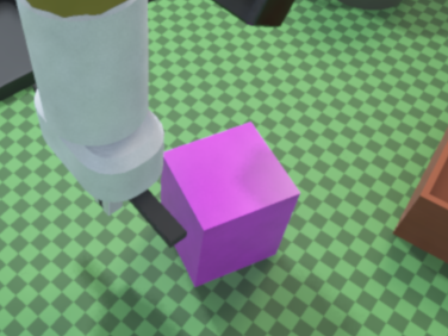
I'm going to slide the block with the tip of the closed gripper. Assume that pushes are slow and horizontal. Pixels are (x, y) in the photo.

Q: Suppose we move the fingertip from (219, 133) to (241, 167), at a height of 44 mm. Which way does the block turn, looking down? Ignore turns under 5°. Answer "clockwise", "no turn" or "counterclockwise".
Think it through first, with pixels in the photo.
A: In the photo, it goes mostly down.
The center of mass is at (222, 206). Projected to the push's height, it's at (223, 202).
The push's line passes right of the center of mass.
Pushing down, right of the center of mass, turns it clockwise.
Answer: clockwise
